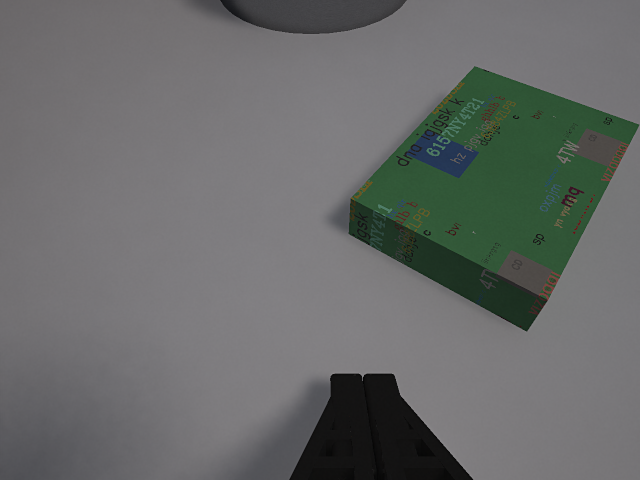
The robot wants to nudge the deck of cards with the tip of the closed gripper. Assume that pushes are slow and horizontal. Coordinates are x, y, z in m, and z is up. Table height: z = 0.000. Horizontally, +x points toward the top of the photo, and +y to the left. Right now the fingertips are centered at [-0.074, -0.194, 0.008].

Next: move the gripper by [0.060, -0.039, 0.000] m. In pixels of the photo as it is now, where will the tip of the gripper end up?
[465, 227]

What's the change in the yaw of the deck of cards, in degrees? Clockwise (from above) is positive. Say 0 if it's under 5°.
0
